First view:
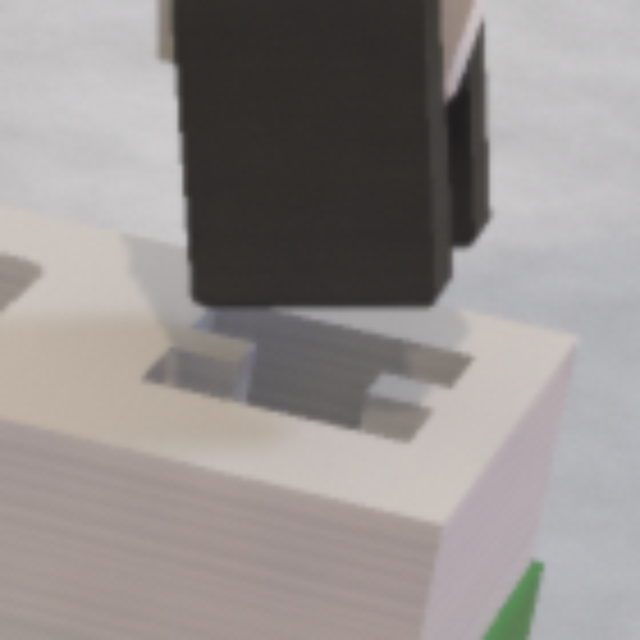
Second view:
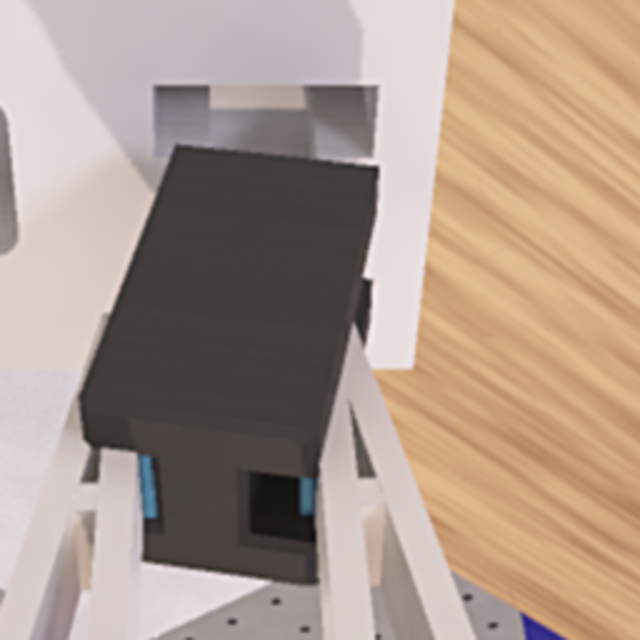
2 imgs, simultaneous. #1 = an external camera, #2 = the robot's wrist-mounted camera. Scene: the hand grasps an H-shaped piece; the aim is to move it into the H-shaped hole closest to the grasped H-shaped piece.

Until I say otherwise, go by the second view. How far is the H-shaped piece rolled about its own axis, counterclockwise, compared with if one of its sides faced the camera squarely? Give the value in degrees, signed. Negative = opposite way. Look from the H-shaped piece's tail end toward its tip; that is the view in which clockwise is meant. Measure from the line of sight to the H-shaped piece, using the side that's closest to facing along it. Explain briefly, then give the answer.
Across its tip, its midline runs from [189, 220] to [368, 241]
Square to the camera, that would run from [190, 205] to [365, 256]
So it's rolled about 12° counterclockwise
Answer: 12

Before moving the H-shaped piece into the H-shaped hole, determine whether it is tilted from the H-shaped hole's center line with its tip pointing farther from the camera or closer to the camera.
closer

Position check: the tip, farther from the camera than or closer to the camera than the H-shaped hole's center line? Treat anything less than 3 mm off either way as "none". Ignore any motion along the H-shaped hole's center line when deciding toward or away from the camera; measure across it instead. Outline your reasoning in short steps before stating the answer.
The second view: tip at [277, 230], H-shaped hole at [263, 179]
The first view: tip at [343, 269], H-shaped hole at [310, 367]
Let g be the gap along the axis, d the offset away from the second view's camera, and s the offset to the right in the second view
s ≈ 1.2 mm
In the second view it looks 5.0 mm out along the axis: 0.56 g + 0.83 d - 0.01 s = 5.0
In the first view it looks 8.0 mm out along the axis: 0.94 g - 0.34 d - 0.05 s = 8.0
Solving: g = 8.6 mm, d = 0.2 mm
Answer: none

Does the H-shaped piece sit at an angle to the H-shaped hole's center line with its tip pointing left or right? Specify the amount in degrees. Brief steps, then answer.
Tip at [277, 230]
30 mm back along its center line: [214, 450]
If it were straight, that would be at [290, 442]
The difference has a component of 76.6 px left
At about 11.85 px/mm, that's 76.6 / 11.85 = 6.5 mm
Its tail end leans asin(6.5 / 30) = 13° that way, so its tip points right
Answer: right, 13°

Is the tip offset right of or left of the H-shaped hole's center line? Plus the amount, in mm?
right, 1.2 mm

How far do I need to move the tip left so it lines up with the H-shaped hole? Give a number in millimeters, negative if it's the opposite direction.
1.2
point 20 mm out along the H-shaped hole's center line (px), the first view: [353, 128]
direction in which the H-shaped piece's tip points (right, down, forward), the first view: [0.13, 0.87, 0.48]
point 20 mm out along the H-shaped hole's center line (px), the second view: [269, 302]
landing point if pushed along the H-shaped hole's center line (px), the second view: [274, 180]
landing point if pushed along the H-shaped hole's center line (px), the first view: [324, 371]
